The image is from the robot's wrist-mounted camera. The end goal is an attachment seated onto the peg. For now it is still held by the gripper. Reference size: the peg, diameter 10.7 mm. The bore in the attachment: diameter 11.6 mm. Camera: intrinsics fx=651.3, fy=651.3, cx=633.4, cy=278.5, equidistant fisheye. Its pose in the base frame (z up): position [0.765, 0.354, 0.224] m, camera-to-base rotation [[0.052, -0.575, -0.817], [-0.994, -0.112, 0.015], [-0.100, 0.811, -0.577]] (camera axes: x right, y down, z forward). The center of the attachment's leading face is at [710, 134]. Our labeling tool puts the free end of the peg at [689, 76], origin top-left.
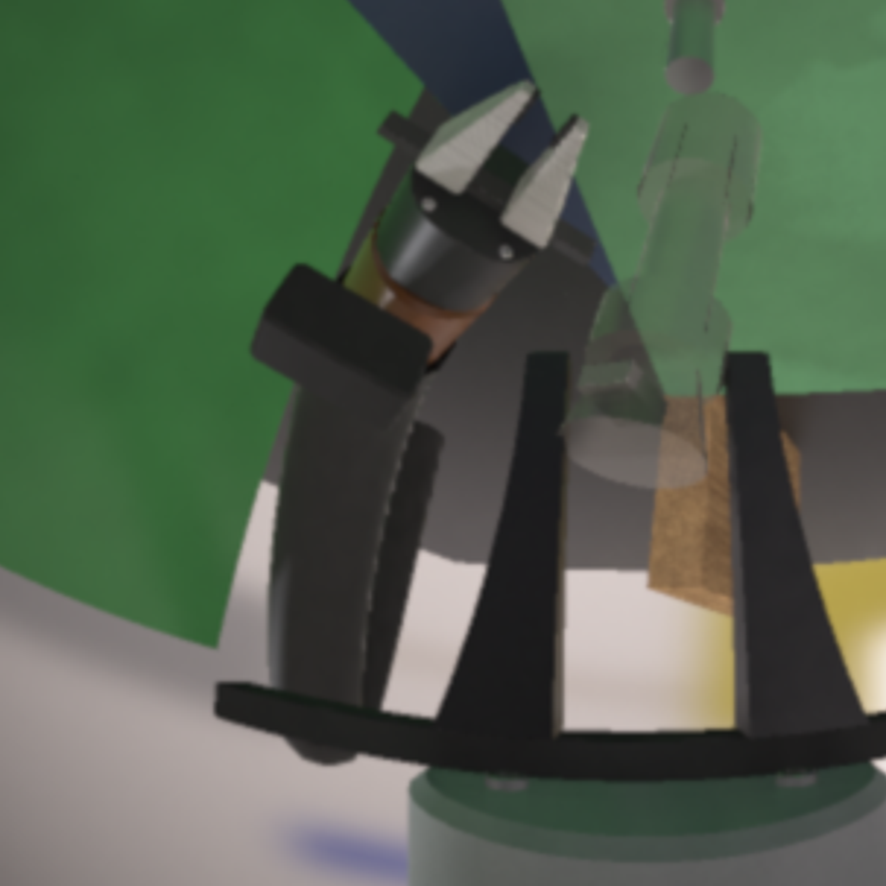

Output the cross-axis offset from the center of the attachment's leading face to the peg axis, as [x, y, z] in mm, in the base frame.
[6.7, 5.7, 0.0]
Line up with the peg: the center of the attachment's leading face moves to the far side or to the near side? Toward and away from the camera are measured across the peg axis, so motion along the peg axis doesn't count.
near side
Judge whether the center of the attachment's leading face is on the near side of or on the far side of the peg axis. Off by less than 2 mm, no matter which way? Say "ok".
far side
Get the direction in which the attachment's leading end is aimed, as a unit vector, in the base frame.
[-0.08, -0.13, -0.99]
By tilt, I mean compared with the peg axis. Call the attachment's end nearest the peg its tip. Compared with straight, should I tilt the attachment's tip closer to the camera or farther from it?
Closer to the camera.
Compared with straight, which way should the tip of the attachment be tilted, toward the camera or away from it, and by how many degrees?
Toward the camera, 5°
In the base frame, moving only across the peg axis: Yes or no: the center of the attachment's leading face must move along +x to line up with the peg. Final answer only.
yes
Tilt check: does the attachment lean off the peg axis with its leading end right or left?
right
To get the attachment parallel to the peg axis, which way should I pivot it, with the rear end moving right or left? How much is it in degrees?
7° right
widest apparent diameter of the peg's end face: 49 px
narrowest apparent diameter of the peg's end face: 38 px
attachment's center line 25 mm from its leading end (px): [692, 212]
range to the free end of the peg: 14.4 cm
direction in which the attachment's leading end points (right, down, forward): [0.22, -0.74, 0.63]
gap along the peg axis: 10.9 mm
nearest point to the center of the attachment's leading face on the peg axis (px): [687, 107]
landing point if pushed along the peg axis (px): [711, 102]
